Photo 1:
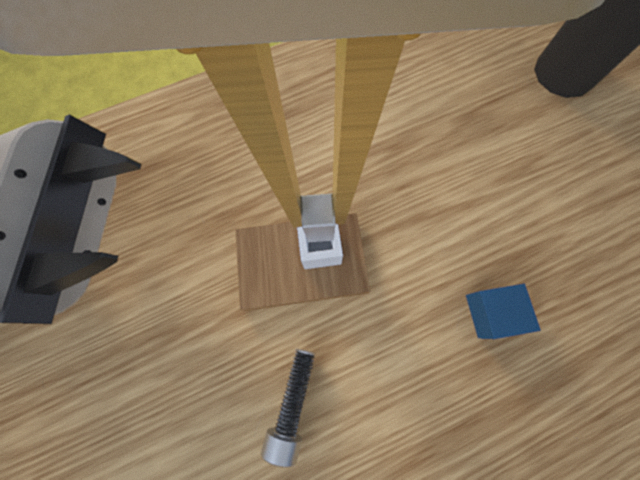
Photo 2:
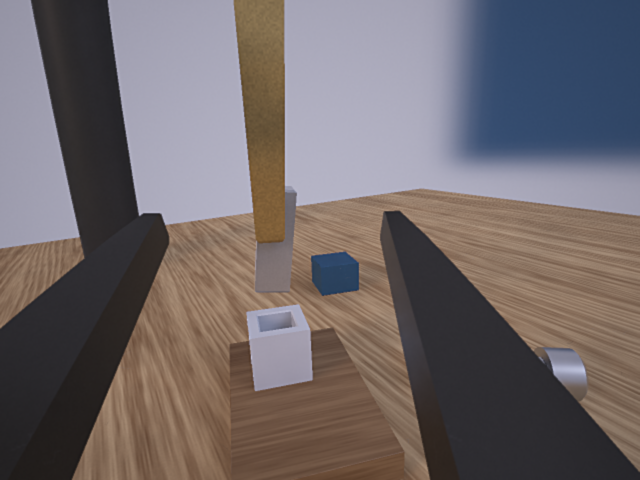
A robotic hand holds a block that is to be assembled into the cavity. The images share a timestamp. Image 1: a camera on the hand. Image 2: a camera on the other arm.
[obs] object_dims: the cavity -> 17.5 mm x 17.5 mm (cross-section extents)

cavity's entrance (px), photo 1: (319,238)
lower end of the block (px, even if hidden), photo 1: (320,229)
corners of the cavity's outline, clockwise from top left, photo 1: (305,228), (329,225), (333,249), (308,252)
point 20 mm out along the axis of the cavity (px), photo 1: (318,229)
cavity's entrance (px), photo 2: (276,320)
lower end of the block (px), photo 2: (271,286)
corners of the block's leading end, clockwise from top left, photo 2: (256,280), (284,281), (287,292), (256,292)
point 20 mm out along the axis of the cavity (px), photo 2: (273,283)
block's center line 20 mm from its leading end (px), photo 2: (273,247)
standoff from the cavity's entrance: 18 mm
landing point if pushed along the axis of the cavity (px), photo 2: (274,319)
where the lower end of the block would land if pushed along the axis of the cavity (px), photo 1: (321,237)
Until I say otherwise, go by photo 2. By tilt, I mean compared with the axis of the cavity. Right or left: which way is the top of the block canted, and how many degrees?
Right, 7 degrees
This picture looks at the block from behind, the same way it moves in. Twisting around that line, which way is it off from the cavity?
Clockwise.
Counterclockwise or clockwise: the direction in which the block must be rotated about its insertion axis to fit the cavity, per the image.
counterclockwise
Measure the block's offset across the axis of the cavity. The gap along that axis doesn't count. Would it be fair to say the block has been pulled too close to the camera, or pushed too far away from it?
pushed
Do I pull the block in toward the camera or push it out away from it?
Pull it in toward the camera, 1 mm.
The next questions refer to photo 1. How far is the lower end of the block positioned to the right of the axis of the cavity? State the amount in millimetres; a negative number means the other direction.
1
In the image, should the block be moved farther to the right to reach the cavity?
No
